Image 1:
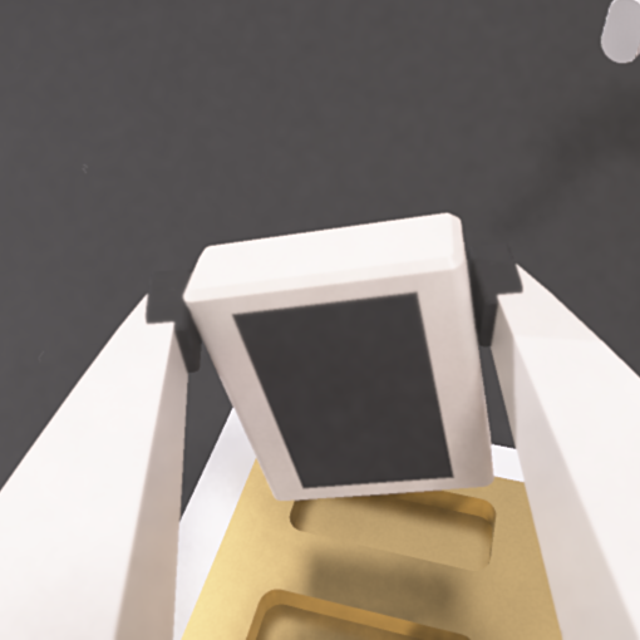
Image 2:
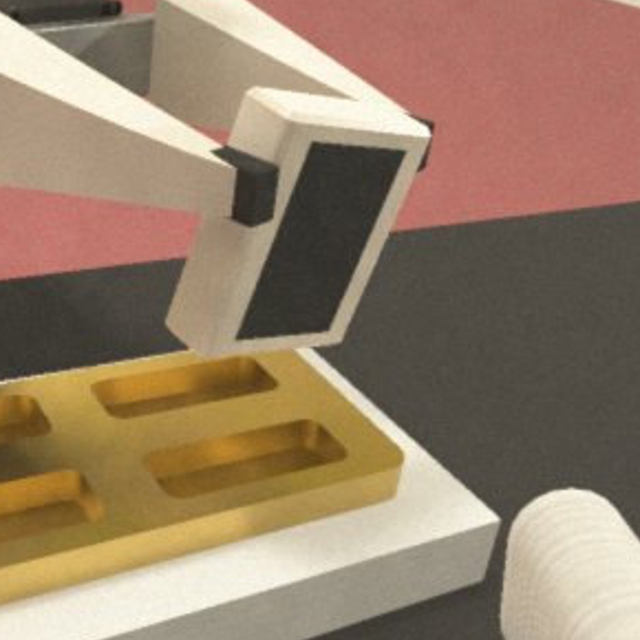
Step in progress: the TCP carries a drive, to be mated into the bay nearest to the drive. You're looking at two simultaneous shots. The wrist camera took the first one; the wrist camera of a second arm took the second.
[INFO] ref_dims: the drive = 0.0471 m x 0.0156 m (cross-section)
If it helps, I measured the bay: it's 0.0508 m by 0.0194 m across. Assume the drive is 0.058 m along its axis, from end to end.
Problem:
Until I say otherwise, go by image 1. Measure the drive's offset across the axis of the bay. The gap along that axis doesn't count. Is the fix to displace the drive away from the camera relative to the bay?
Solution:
Yes

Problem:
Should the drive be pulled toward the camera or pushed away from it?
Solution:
pushed

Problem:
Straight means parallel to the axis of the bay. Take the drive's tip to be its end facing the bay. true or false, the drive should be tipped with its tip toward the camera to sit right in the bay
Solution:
false

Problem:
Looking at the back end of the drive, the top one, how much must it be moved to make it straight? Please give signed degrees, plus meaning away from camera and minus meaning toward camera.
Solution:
-7°

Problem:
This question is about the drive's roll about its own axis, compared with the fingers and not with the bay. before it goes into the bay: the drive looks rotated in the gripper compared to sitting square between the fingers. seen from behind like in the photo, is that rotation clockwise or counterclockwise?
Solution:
clockwise

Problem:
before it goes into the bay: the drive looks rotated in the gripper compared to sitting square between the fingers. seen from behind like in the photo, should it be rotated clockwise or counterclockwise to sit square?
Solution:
counterclockwise

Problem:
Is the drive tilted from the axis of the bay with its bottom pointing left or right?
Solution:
right

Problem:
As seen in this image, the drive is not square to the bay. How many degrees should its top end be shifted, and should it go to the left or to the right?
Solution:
11 degrees, to the right

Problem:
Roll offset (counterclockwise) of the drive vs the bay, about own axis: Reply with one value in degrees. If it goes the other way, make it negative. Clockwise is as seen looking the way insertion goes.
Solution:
11

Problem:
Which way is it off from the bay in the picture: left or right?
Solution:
Left
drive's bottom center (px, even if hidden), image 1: (383, 468)
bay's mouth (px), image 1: (392, 514)
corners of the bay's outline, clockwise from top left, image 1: (307, 462), (498, 502), (488, 574), (284, 527)
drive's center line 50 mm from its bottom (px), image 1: (330, 286)
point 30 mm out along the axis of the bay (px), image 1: (393, 448)
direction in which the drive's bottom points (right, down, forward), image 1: [0.20, 0.77, 0.60]
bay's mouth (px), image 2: (247, 456)
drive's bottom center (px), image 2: (255, 336)
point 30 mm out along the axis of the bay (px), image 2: (262, 350)
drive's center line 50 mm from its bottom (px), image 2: (332, 141)
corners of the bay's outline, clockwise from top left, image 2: (137, 454), (313, 416), (354, 457), (171, 501)
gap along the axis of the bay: 31 mm
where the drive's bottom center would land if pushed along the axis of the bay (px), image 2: (240, 442)
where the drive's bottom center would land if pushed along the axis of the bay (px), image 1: (383, 534)

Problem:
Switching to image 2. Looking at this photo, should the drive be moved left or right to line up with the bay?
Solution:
It should be moved right.

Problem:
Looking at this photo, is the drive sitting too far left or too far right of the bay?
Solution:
It's sitting too far left.
